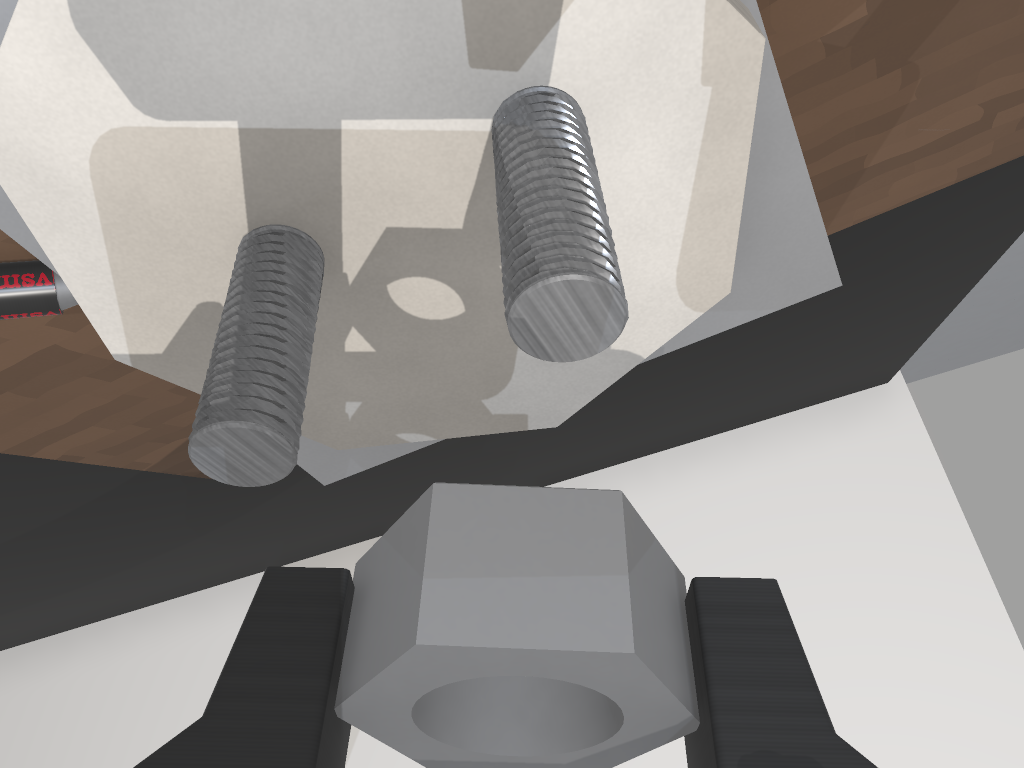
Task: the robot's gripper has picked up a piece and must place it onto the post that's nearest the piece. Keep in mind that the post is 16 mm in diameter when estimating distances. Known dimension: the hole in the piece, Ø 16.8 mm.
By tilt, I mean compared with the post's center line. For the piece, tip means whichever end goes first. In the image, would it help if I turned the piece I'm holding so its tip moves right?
No

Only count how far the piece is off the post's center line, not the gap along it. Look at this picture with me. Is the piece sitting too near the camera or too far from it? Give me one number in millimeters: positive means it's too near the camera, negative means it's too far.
+7.4 mm

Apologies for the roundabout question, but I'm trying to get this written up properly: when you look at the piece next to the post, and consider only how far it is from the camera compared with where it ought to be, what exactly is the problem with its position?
It's too close to the camera

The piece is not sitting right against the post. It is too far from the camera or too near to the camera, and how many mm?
Too near to the camera, by 7.4 mm.

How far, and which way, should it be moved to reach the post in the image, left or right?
7.9 mm right

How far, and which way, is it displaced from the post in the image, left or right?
7.9 mm left

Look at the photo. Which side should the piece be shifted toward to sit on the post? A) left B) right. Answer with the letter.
B
